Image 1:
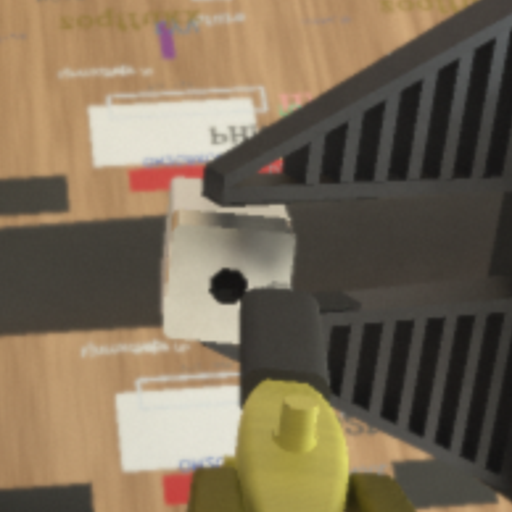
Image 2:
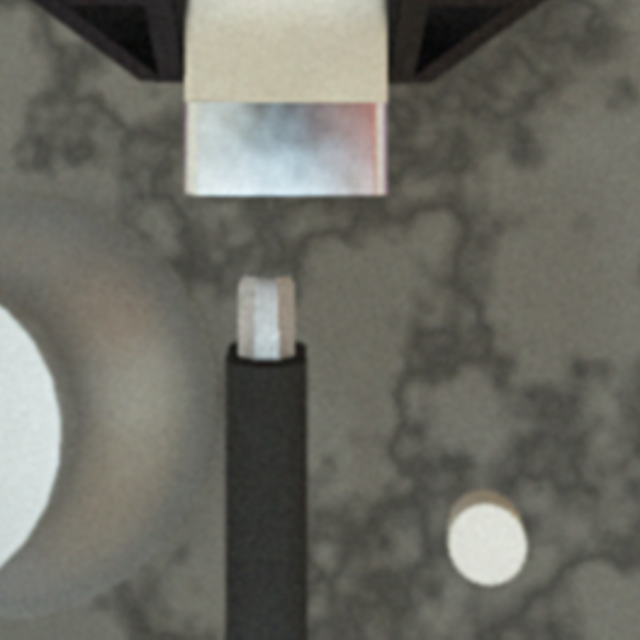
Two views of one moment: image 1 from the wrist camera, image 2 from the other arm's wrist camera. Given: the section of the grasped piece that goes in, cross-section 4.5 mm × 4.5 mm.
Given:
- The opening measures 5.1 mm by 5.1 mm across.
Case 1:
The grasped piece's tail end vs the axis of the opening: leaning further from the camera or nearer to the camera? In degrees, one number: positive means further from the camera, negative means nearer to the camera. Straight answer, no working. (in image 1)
-1
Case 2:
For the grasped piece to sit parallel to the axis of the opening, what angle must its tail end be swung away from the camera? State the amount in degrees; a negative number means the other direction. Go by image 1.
1
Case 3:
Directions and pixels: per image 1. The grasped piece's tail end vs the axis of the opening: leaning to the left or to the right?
Left
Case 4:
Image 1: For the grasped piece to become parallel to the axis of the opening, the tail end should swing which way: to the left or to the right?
Right
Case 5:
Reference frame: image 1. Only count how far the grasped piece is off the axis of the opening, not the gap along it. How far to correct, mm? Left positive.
6 mm
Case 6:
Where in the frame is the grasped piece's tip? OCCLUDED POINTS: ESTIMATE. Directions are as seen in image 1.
(277, 295)
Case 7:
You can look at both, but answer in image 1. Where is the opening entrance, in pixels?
(228, 286)
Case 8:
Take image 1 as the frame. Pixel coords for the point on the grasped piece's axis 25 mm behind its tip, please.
(282, 369)
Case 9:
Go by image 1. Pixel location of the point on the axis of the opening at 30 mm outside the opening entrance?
(242, 372)
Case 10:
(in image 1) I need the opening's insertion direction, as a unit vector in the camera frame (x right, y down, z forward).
[0.01, -0.39, 0.92]
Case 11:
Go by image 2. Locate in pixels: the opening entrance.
(285, 190)
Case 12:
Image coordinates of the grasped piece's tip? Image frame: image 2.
(266, 274)
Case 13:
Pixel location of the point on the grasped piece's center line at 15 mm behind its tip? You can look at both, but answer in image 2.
(267, 460)
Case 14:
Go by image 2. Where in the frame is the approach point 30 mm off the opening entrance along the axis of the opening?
(284, 549)
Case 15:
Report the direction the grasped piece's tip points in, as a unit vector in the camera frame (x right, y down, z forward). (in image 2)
[0.00, -1.00, 0.02]
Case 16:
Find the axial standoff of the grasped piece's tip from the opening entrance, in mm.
6
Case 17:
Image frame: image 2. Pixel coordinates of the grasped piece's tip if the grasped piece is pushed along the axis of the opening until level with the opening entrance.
(267, 193)
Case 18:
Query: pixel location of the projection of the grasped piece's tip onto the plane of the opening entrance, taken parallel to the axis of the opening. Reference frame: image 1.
(273, 279)
